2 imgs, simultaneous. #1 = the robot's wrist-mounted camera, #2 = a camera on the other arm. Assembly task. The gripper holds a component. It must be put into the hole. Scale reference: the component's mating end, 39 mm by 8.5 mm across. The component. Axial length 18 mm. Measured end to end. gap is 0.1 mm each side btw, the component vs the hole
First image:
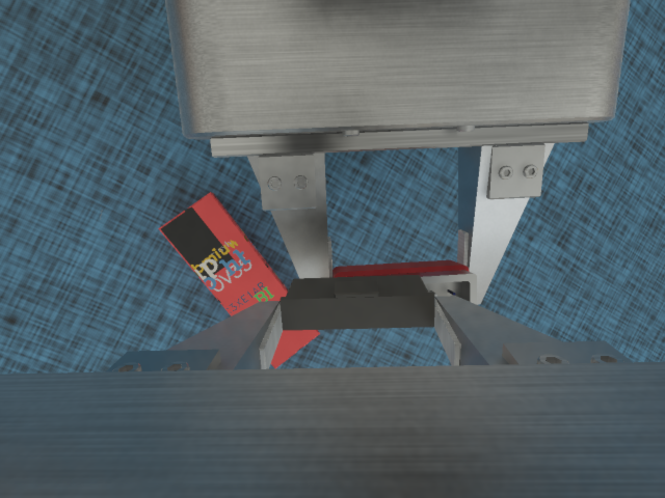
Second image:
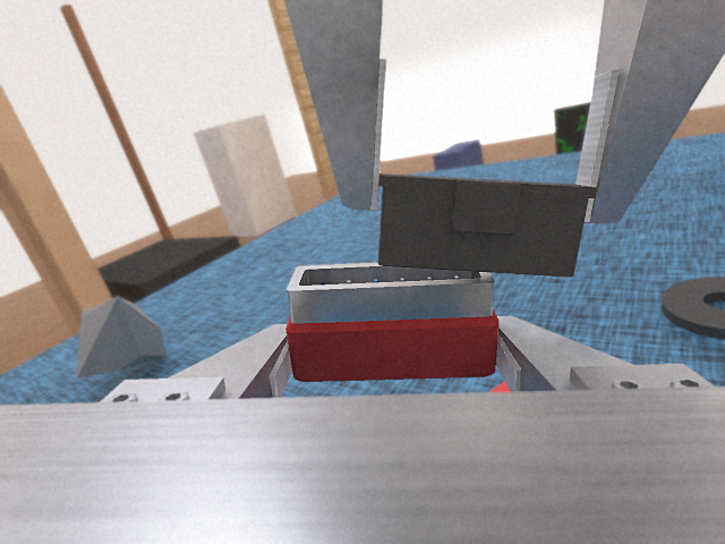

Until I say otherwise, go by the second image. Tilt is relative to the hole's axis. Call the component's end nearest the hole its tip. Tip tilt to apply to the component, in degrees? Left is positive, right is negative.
-5.3°
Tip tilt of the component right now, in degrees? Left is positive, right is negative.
+5.3°
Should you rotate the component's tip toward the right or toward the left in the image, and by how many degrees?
Toward the right, 5.3°
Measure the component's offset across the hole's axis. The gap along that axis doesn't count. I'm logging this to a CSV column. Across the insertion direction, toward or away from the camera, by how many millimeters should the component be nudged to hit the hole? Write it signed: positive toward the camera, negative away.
-2.7
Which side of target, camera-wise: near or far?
Near.
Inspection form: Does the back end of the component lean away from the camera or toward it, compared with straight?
The back end leans 9.6° away from the camera.
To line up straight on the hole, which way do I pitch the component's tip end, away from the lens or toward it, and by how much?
Away from the lens, 9.6°
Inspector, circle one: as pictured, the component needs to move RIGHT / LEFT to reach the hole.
Left
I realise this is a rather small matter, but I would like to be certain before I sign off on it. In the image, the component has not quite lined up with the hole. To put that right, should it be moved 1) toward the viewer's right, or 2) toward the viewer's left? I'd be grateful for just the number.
2
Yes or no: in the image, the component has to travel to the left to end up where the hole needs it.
Yes
